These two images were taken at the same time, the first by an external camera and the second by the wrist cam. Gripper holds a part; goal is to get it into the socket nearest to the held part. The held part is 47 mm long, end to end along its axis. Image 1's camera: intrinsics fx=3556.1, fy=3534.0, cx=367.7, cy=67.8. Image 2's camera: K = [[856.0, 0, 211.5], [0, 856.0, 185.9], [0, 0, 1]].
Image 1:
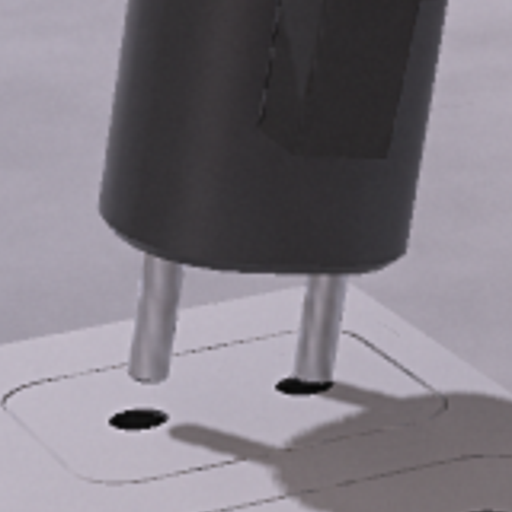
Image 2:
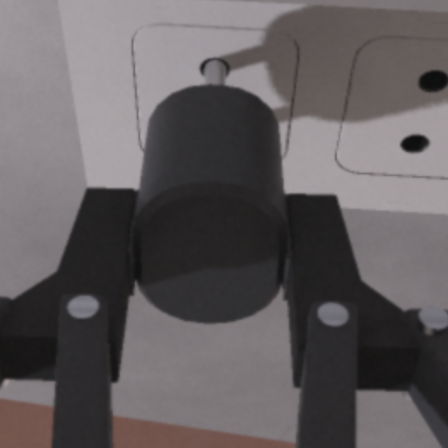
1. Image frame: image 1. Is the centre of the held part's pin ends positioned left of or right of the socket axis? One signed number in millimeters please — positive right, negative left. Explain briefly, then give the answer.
Tip at [230, 379], socket at [222, 402]
Gap along the axis ≈ 2.5 mm
Pushed straight in, it lands at [231, 400]
Its miss has a component of 9.3 px right
Scale that way ≈ 9.42 px/mm
Offset = 9.3 / 9.42 = 1.0 mm
Answer: 1.0

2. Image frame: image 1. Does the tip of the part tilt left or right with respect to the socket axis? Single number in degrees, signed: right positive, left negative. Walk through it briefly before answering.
Tip at [230, 379]
20 mm back along its center line: [257, 200]
If it were straight, that would be at [217, 200]
The difference has a component of 40.0 px right
At about 9.56 px/mm, that's 40.0 / 9.56 = 4.2 mm
Its rear end leans asin(4.2 / 20) = 12° that way, so its tip points left
Answer: -12
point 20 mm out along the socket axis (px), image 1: [209, 224]
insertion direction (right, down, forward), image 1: [0.05, 0.96, 0.27]
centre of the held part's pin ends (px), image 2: [214, 107]
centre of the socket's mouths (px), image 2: [214, 101]
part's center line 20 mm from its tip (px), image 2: [212, 165]
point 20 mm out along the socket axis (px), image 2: [207, 174]
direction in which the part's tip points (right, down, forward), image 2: [0.02, -0.63, 0.77]
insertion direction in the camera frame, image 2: [0.07, -0.78, 0.63]
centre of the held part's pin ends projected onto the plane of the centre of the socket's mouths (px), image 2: [215, 98]
